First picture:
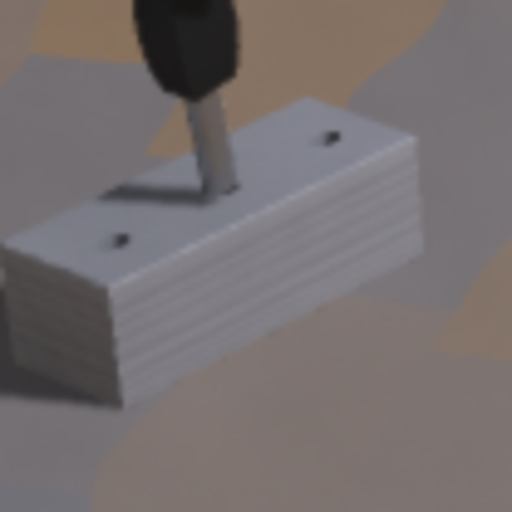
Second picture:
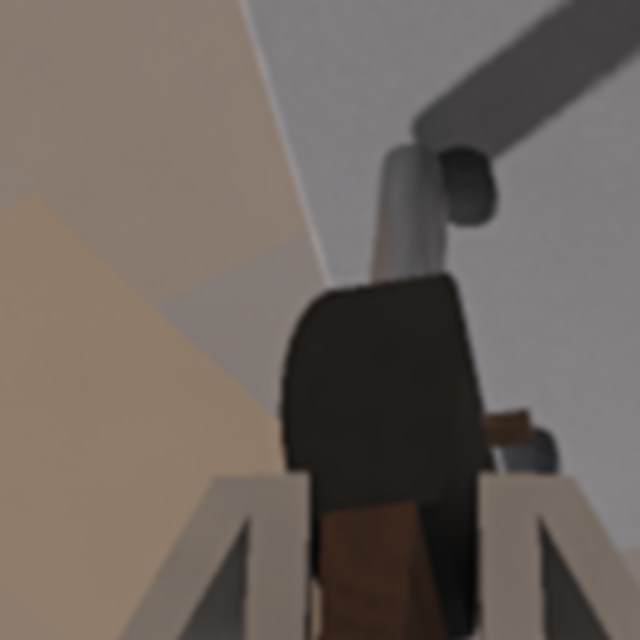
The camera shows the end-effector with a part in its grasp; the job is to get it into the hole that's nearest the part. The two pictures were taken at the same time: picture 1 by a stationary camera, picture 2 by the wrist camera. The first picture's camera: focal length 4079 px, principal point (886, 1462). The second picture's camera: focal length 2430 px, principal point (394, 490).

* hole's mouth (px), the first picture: (220, 189)
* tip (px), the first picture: (220, 186)
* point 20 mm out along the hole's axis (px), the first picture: (207, 58)
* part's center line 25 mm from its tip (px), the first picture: (187, 29)
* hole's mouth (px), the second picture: (464, 187)
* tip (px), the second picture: (414, 185)
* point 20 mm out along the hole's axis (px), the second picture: (466, 425)
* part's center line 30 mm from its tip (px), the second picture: (392, 509)
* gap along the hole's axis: 2.0 mm
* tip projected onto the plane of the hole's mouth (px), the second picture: (415, 164)
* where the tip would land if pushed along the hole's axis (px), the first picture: (222, 199)
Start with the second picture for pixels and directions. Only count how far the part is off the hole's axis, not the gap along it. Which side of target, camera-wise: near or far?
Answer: Near.
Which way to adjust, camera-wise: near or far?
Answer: Far.
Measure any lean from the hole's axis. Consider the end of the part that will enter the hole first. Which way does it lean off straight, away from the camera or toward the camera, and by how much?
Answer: Away from the camera, 7°
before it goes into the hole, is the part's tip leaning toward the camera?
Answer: no
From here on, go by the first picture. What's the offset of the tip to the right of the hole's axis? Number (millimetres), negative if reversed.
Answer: 0.1
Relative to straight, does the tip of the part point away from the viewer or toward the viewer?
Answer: away
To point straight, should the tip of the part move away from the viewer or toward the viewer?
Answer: toward
